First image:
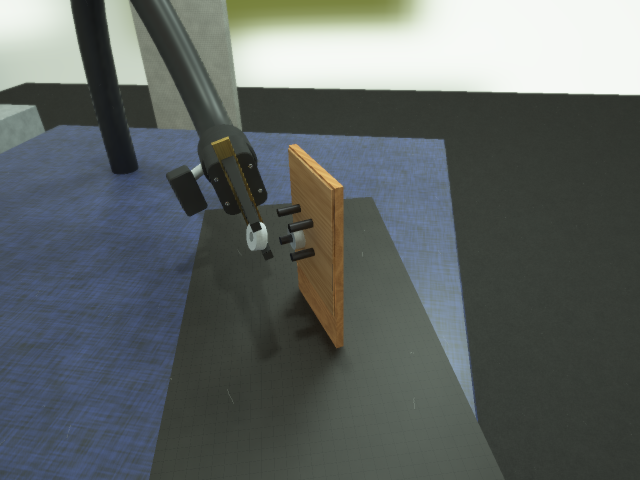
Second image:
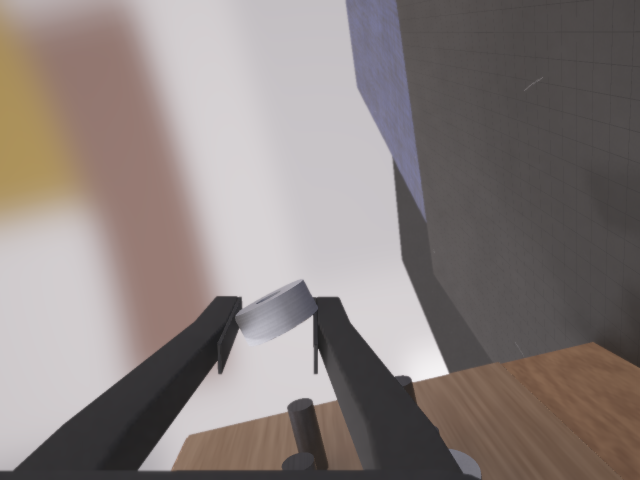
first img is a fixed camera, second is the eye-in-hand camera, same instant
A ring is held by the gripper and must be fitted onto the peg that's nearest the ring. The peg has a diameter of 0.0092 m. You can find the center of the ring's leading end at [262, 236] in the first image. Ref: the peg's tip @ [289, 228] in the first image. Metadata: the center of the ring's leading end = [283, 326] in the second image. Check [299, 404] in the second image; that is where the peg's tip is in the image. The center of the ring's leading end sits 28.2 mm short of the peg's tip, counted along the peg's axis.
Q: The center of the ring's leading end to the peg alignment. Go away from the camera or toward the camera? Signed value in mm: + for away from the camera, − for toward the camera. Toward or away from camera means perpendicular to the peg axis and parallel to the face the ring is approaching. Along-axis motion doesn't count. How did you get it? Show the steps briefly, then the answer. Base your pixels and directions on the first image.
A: The first image: leading end at [262, 236], peg at [289, 228]
The second image: leading end at [283, 326], peg at [299, 404]
Let g be the gap along the axis, d the offset away from the first image's camera, and s the offset downward in the first image
s ≈ 1.1 mm
In the first image it looks 27.4 mm out along the axis: 0.97 g + 0.26 d = 27.4
In the second image it looks 25.6 mm out along the axis: 0.91 g - 0.37 d + 0.18 s = 25.6
Solving: g = 28.1 mm, d = 0.5 mm
Answer: -0.5
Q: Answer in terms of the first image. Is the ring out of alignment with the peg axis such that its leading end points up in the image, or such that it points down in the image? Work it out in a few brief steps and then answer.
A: Leading end at [262, 236]
10 mm back along its center line: [252, 236]
If it were straight, that would be at [252, 238]
The difference has a component of 1.7 px up in the image
At about 1.04 px/mm, that's 1.7 / 1.04 = 1.6 mm
Its back end leans asin(1.6 / 10) = 9° that way, so its leading end points down in the image
Answer: Down
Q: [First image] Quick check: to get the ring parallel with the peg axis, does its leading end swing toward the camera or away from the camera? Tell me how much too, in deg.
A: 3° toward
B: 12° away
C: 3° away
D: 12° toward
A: D
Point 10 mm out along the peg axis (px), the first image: [279, 230]
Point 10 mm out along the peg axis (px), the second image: [293, 377]
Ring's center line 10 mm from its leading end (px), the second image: [270, 300]
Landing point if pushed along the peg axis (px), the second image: [303, 403]
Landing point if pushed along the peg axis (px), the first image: [289, 229]
